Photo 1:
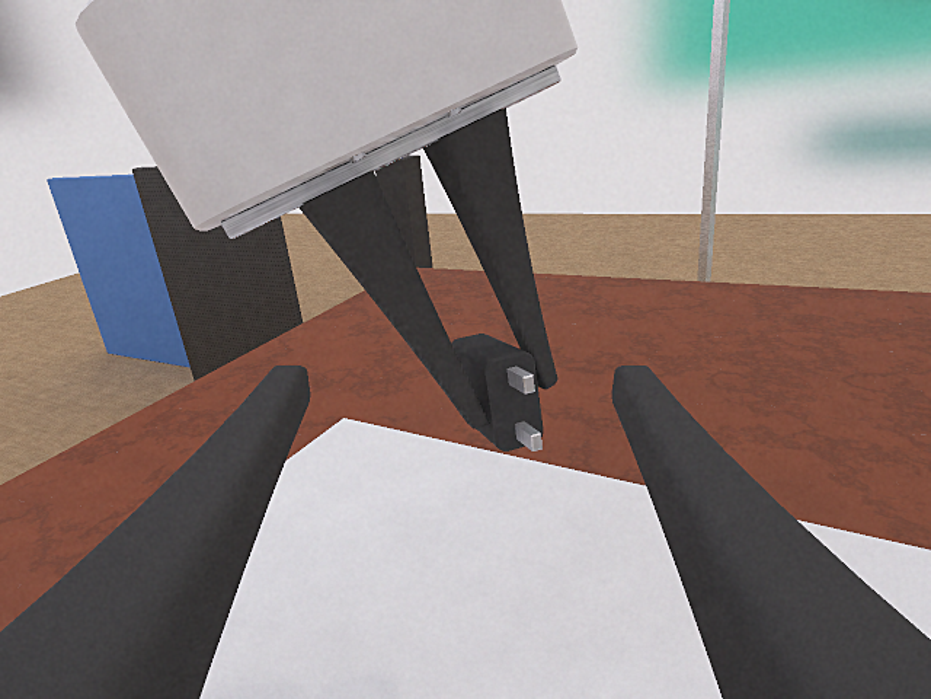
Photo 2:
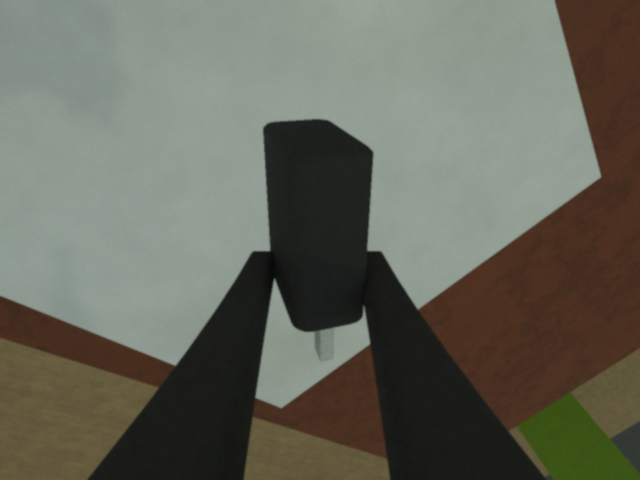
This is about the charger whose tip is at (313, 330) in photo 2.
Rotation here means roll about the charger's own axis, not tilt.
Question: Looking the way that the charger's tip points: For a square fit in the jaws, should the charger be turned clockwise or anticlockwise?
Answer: Clockwise

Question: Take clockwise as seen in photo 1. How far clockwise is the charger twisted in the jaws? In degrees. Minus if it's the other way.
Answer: +17

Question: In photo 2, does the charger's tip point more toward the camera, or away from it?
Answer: Away

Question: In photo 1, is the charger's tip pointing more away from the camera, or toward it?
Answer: Toward
